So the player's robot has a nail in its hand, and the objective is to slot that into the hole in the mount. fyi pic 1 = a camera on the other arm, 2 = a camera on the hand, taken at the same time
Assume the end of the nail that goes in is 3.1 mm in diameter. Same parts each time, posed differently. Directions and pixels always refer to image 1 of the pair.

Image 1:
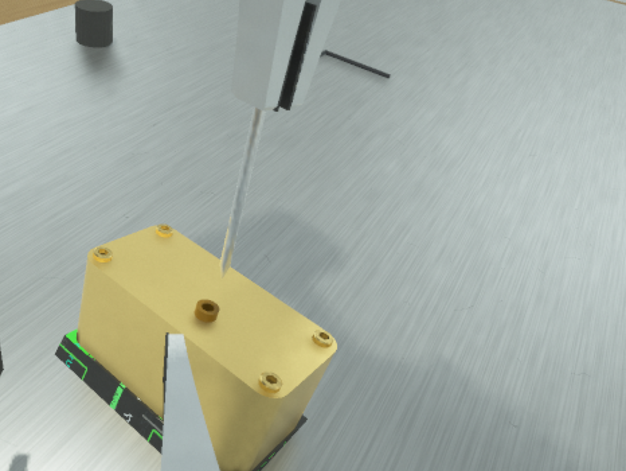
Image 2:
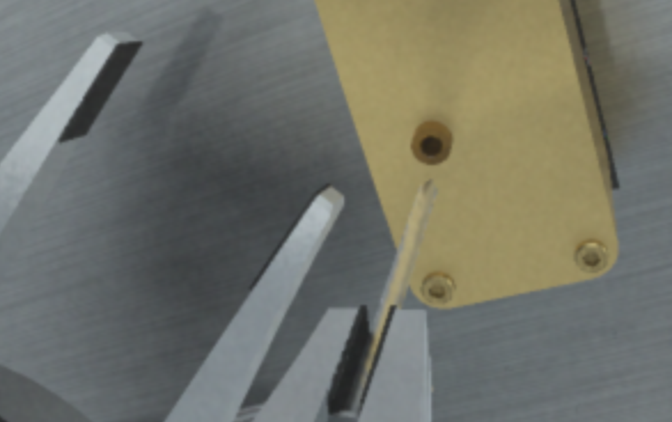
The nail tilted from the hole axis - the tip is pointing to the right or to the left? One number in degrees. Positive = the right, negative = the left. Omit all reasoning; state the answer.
4.4
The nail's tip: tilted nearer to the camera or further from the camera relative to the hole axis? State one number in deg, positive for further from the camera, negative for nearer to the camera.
-0.7
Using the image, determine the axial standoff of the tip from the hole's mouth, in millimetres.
12

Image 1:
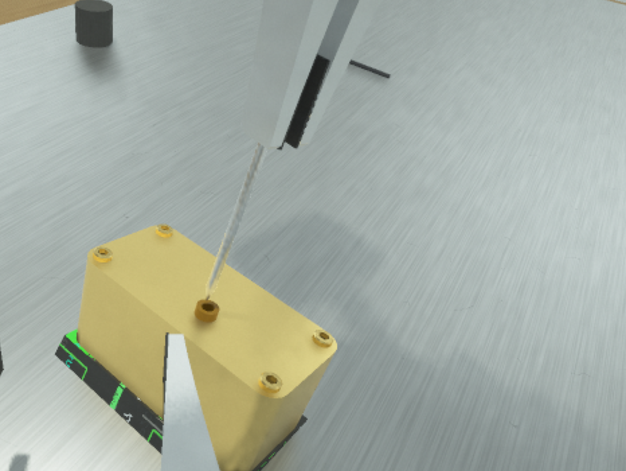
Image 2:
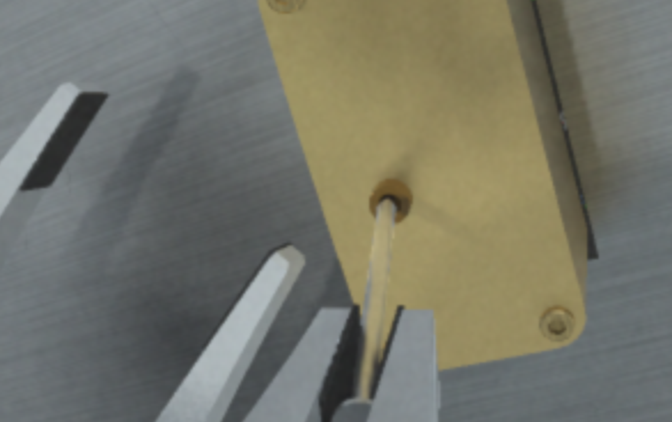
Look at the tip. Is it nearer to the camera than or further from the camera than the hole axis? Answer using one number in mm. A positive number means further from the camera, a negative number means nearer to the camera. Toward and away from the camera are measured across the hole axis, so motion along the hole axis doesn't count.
1
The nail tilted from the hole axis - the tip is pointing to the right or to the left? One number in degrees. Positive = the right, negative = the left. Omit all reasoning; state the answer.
-2.4
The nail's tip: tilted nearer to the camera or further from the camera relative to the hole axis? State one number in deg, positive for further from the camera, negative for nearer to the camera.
-7.2
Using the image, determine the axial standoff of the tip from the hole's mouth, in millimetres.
1

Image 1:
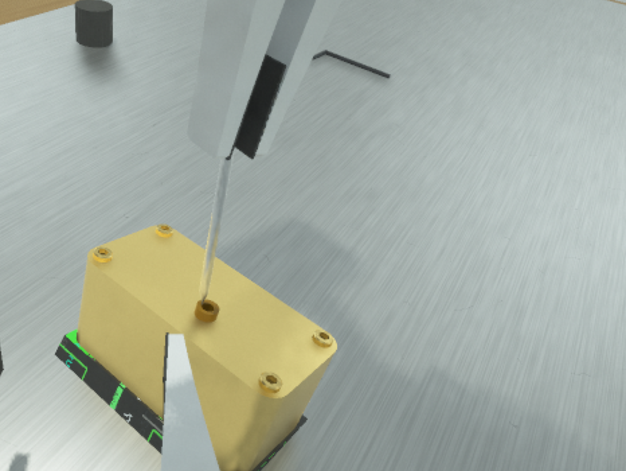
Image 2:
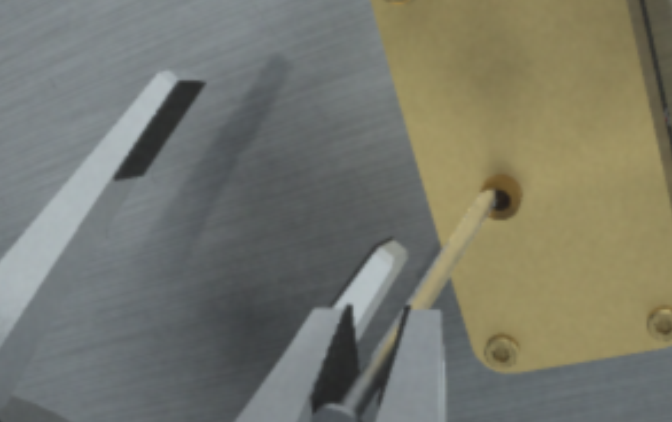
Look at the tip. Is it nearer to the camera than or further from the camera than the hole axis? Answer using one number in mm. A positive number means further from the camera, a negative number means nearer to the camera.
1
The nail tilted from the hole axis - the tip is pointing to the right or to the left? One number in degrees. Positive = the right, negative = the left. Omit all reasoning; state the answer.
5.4
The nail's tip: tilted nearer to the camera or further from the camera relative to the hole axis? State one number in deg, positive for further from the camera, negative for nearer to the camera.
4.2
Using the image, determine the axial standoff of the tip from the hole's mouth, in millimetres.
0

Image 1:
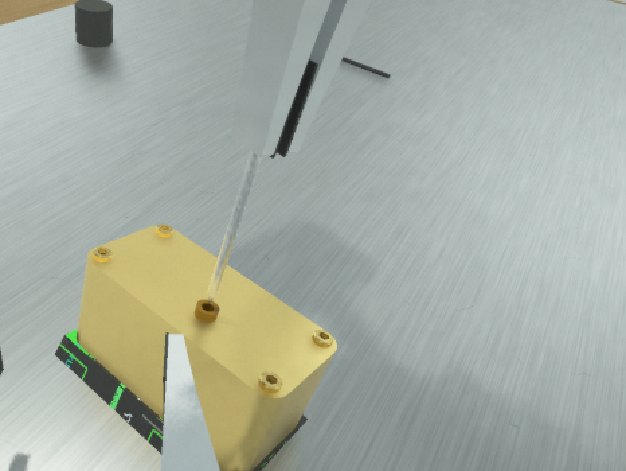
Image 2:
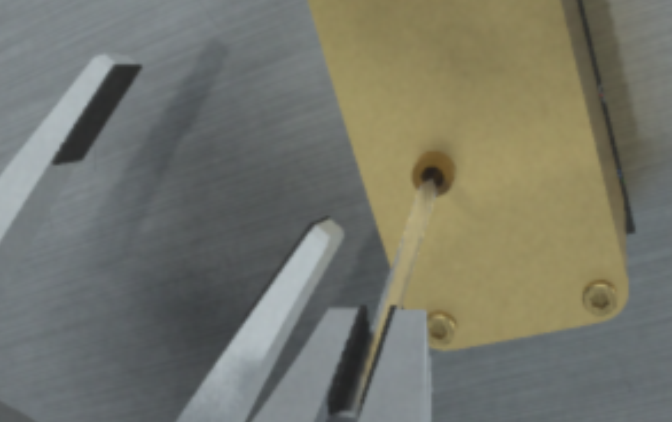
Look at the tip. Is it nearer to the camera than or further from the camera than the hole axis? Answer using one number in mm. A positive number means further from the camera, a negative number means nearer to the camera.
0
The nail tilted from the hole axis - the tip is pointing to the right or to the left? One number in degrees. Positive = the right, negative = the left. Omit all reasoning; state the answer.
0.0
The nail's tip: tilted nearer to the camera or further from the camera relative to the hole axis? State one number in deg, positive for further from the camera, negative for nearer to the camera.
0.0
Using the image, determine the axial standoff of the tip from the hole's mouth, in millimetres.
1

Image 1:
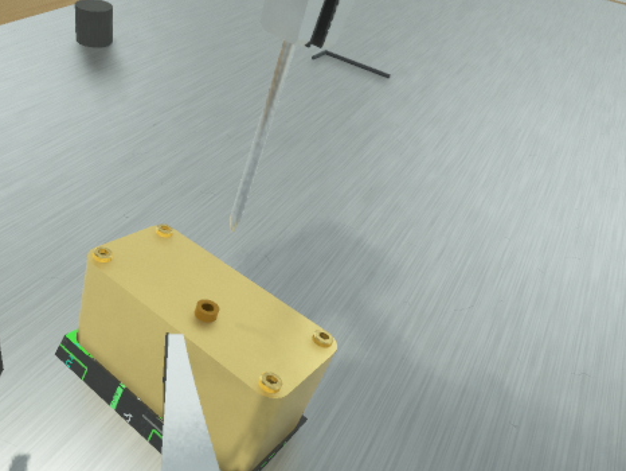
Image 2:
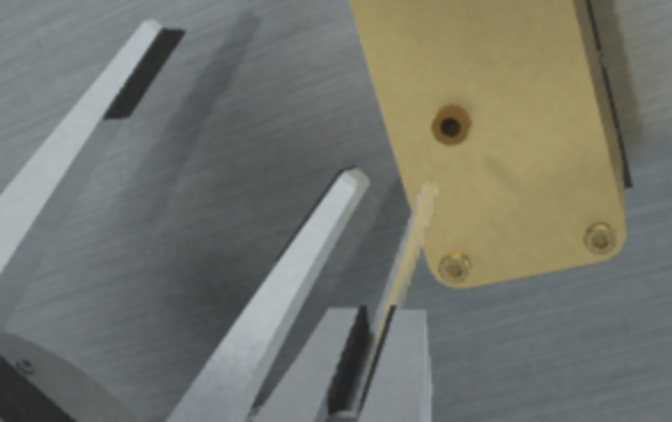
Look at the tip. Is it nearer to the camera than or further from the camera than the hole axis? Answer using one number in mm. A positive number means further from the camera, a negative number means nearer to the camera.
0
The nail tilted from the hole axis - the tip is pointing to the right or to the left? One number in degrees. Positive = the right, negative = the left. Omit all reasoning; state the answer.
0.2
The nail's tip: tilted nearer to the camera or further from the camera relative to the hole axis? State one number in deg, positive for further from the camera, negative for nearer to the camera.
0.0
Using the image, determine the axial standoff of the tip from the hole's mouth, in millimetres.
27

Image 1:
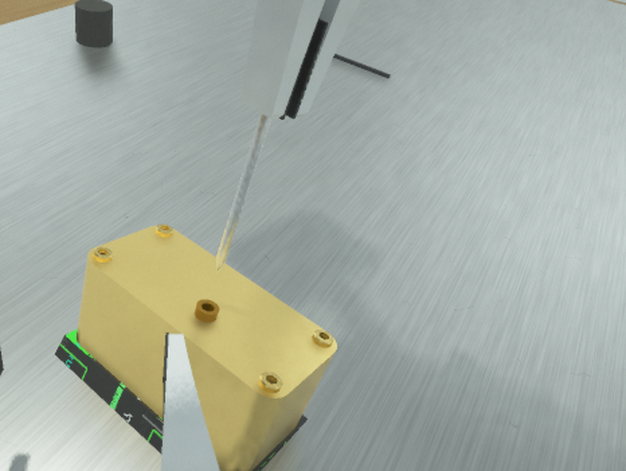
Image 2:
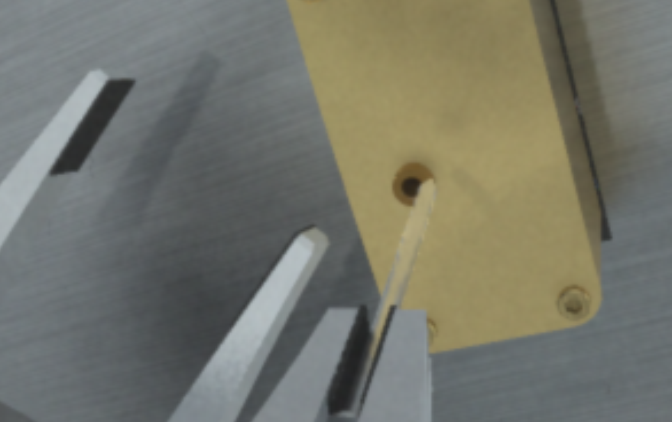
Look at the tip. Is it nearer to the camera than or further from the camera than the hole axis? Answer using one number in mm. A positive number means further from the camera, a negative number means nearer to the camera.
7
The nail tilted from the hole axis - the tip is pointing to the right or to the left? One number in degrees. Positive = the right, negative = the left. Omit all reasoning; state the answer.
0.0
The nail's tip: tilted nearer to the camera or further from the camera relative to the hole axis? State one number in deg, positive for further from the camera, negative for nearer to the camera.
0.0
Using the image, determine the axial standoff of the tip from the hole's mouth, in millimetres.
9
